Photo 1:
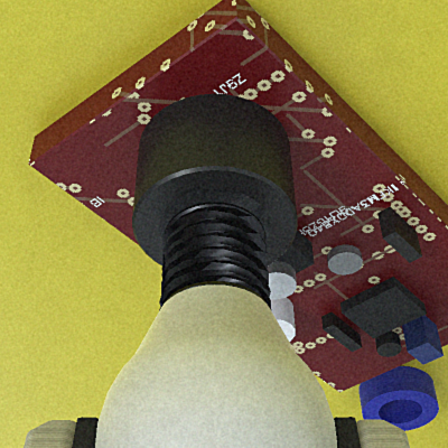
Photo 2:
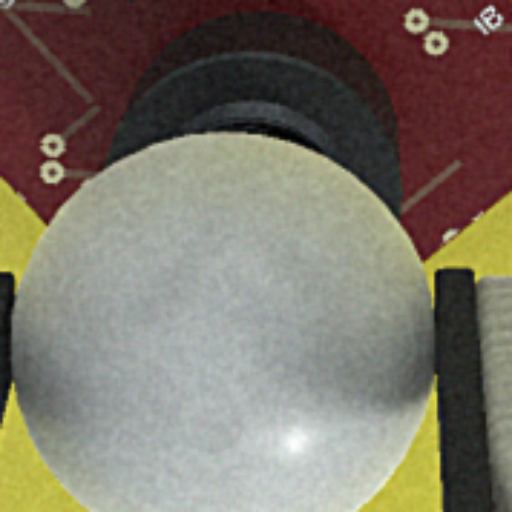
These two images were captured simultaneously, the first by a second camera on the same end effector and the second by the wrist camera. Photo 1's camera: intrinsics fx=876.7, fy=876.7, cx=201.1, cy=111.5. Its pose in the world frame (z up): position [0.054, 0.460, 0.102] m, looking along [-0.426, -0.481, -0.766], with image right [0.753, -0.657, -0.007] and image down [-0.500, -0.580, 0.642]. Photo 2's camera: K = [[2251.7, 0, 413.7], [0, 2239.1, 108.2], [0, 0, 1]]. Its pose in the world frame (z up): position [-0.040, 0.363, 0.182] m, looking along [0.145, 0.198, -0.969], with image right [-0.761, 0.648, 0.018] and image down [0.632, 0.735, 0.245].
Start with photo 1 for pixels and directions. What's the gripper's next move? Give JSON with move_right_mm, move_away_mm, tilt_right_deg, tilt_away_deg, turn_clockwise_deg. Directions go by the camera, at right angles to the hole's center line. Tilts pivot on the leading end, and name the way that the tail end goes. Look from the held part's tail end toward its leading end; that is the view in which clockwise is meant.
{"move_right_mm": 0.0, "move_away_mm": 0.0, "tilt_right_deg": 0, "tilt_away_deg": 0, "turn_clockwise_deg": 0}
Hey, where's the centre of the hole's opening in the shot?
(214, 228)
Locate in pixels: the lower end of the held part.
(214, 235)
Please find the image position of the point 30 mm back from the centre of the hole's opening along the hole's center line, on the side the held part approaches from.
(216, 433)
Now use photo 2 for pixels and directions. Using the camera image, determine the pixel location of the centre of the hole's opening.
(251, 198)
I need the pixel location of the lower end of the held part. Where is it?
(250, 203)
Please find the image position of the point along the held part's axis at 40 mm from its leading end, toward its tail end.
(214, 404)
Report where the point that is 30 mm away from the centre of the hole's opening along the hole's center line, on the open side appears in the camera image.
(226, 336)
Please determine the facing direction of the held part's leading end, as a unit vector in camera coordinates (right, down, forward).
[-0.02, -0.24, 0.97]
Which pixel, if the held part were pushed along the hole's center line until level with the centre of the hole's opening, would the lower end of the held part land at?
(251, 198)
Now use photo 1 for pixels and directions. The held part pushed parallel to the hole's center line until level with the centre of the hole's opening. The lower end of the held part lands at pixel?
(214, 228)
